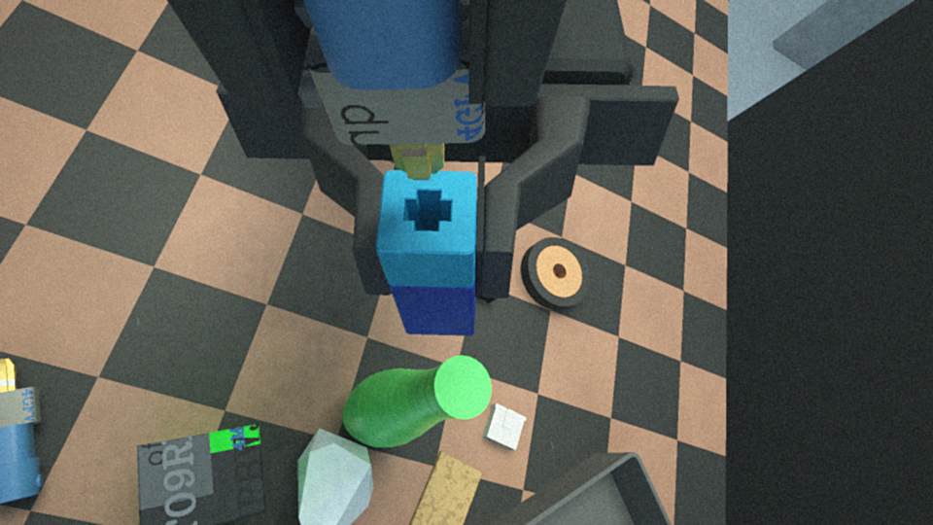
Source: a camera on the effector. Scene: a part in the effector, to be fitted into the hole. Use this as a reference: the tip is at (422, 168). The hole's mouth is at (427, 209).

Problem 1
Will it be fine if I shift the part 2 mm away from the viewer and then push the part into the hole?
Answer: Not yet. That move goes the wrong way. Move the part 2 mm toward the viewer. Then push it straight in.
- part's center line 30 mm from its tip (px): (394, 30)
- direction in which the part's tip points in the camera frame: [0.04, 0.41, 0.91]
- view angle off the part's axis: 34°
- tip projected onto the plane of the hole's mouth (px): (426, 199)
